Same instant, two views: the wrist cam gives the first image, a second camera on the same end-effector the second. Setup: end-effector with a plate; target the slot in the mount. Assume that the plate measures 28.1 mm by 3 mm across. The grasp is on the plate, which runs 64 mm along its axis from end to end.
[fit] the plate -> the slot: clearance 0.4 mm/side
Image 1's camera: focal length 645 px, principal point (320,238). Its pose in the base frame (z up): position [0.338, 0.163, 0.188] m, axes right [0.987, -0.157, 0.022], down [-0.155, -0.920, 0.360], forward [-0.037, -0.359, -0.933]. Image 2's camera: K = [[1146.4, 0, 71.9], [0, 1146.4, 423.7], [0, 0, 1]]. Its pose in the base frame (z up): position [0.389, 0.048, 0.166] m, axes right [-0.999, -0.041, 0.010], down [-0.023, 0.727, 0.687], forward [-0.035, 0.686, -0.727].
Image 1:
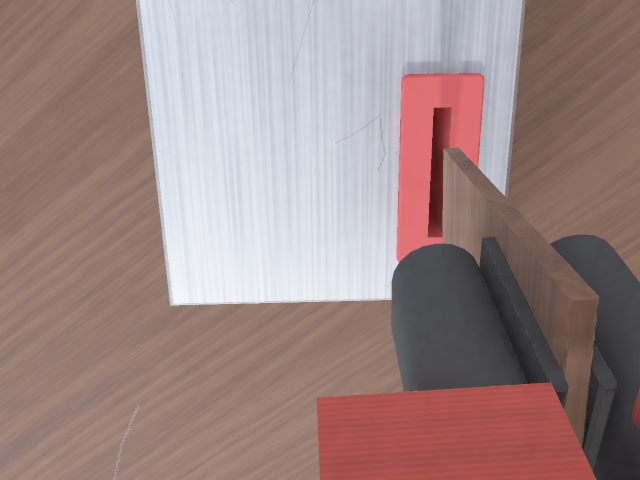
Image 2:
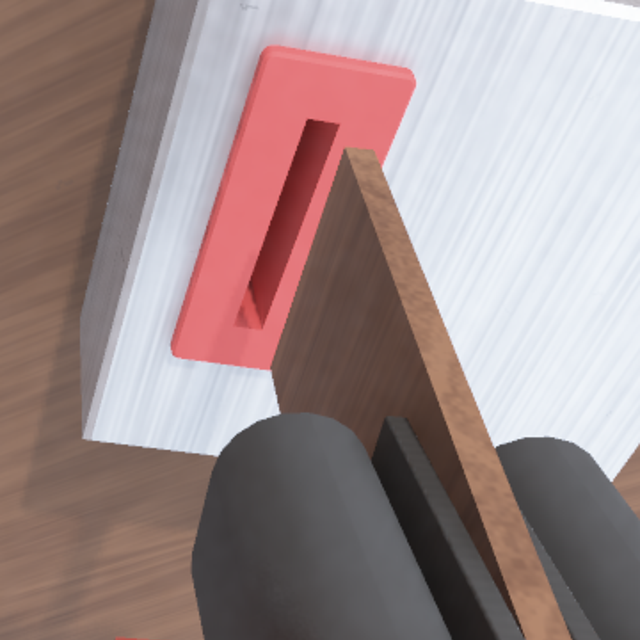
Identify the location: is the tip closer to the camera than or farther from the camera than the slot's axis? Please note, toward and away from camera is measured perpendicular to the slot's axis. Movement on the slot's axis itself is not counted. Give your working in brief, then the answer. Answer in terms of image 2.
Image 2: tip at (317,265), slot at (282,232)
Image 1: tip at (449,217), slot at (439,174)
Let g be the gap along the axis, d the offset away from image 2's camera, and s the offset to the right in image 2
s ≈ 2.7 mm
In image 2 it looks 4.3 mm out along the axis: 0.58 g + 0.82 d - 0.01 s = 4.3
In image 1 it looks 8.1 mm out along the axis: 0.33 g - 0.94 d - 0.1 s = 8.1
Solving: g = 13.4 mm, d = -4.2 mm
So: closer
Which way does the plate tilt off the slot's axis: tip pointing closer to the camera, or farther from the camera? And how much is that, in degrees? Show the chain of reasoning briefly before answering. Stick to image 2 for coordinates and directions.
If it were straight, the plate would be seen about 37° from end-on
It's seen about 37° from end-on
Its tail end leans 37 - 37 = 0°
So: 0°
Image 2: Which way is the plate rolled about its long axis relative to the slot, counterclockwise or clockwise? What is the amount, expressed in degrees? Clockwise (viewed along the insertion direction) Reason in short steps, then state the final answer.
Across its tip, its midline runs from (304,264) to (331,267)
Matched to the slot, that would run from (304,263) to (331,267)
So it's rolled about 2° counterclockwise
So: 2° counterclockwise
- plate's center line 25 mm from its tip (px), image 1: (481,268)
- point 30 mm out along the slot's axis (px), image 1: (473,221)
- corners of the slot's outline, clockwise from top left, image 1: (433,107), (451,107), (444,237), (427,237)
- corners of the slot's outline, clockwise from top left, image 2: (307,118), (340,123), (262,330), (233,326)
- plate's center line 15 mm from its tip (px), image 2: (344,357)
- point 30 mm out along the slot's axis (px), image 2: (327,406)
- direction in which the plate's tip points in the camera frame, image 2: [-0.01, -0.68, 0.73]
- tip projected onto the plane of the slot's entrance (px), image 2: (298,196)
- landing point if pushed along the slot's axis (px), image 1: (437,196)
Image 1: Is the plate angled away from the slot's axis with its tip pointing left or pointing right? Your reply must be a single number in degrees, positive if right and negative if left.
0
